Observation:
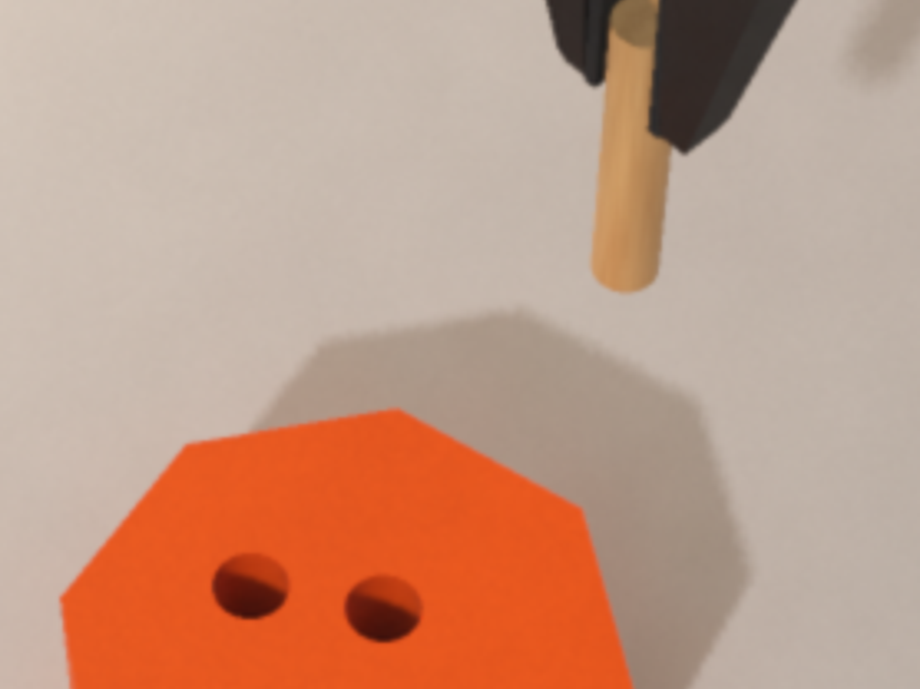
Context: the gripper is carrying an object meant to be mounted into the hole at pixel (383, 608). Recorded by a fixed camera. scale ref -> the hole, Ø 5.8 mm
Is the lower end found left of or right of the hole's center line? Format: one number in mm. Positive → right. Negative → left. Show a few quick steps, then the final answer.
Lower end at (624, 265), hole at (383, 608)
Gap along the axis ≈ 19.4 mm
Pushed straight in, it lands at (612, 417)
Its miss has a component of 219.3 px right
Scale that way ≈ 13.46 px/mm
Offset = 219.3 / 13.46 = 16.3 mm
Answer: 16.3

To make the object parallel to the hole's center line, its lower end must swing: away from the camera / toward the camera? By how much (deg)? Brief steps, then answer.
Lower end at (624, 265)
20 mm back along its center line: (641, 88)
If it were straight, that would be at (639, 91)
The difference has a component of 3.0 px away from the camera
At about 11.45 px/mm, that's 3.0 / 11.45 = 0.3 mm
Its back end leans asin(0.3 / 20) = 1° that way, so its lower end points toward the camera
Answer: 1° away

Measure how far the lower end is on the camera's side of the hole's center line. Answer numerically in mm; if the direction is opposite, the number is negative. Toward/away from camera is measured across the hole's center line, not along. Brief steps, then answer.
Lower end at (624, 265), hole at (383, 608)
Gap along the axis ≈ 19.4 mm
Pushed straight in, it lands at (612, 417)
Its miss has a component of 203.7 px away from the camera
Scale that way ≈ 11.32 px/mm
Offset = 203.7 / 11.32 = 18.0 mm
Answer: -18.0

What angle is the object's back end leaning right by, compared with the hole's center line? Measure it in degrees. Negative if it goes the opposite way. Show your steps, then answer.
Lower end at (624, 265)
20 mm back along its center line: (641, 88)
If it were straight, that would be at (639, 91)
The difference has a component of 1.7 px right
At about 14.78 px/mm, that's 1.7 / 14.78 = 0.1 mm
Its back end leans asin(0.1 / 20) = 0° that way
Answer: 0
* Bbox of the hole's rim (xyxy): [344, 575, 422, 642]
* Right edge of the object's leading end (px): (659, 267)
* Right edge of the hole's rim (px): (422, 610)
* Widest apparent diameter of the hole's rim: 78 px
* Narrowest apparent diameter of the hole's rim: 67 px
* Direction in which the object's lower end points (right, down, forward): [0.04, 0.63, 0.78]
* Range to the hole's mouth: 29.9 cm
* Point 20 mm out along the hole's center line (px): (384, 457)
